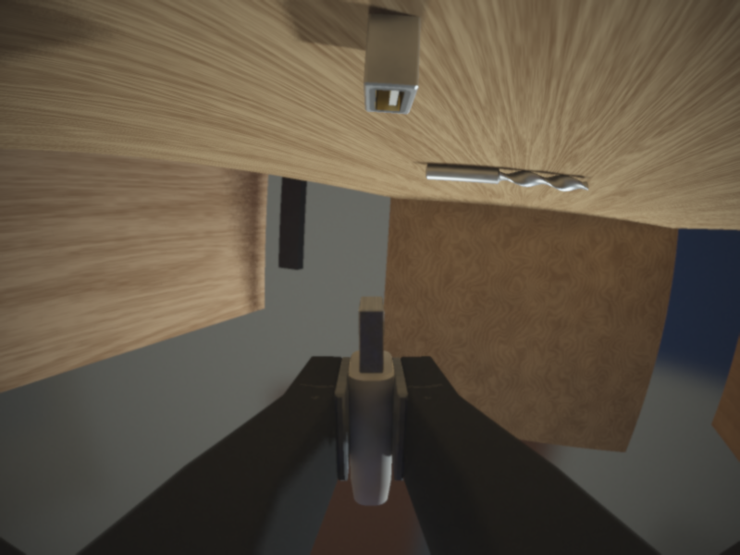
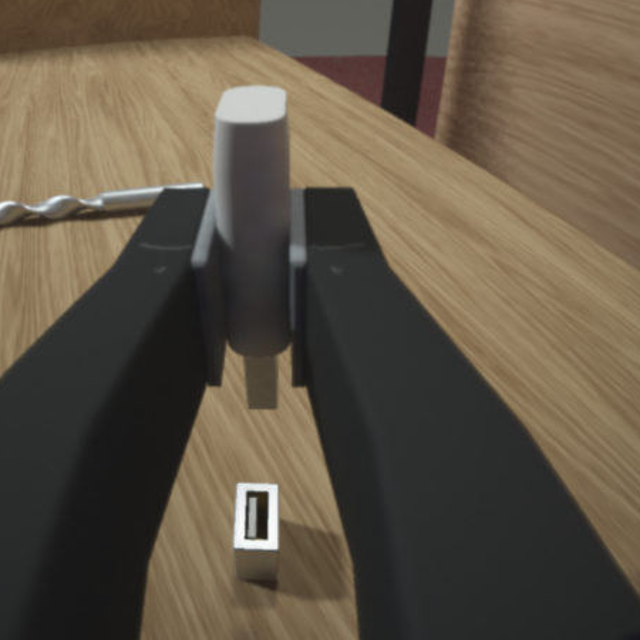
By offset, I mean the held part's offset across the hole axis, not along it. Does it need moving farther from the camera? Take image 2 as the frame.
No.
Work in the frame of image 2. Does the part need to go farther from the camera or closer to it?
Closer to the camera, by 1.1 mm.
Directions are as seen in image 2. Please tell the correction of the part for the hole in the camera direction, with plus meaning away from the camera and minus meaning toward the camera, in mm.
-1.1 mm
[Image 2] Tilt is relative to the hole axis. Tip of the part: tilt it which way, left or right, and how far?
3° to the left
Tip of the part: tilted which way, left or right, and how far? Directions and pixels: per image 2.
3° to the right
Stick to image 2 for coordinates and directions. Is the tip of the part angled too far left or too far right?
Too far right
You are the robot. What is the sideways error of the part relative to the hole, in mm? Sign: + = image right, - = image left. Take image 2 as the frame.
+1.0 mm
